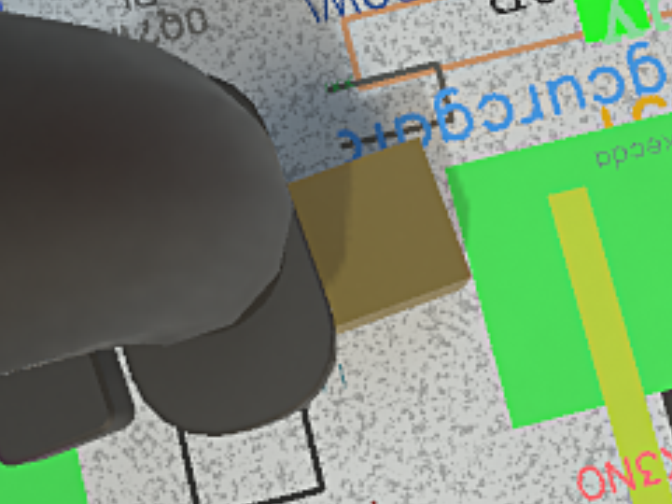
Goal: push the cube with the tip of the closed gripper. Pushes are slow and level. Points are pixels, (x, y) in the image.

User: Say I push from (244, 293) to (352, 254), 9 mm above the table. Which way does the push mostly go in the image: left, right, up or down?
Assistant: right

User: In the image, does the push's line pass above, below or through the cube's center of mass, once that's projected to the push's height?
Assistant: Through it

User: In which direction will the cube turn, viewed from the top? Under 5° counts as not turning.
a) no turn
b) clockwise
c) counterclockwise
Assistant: a
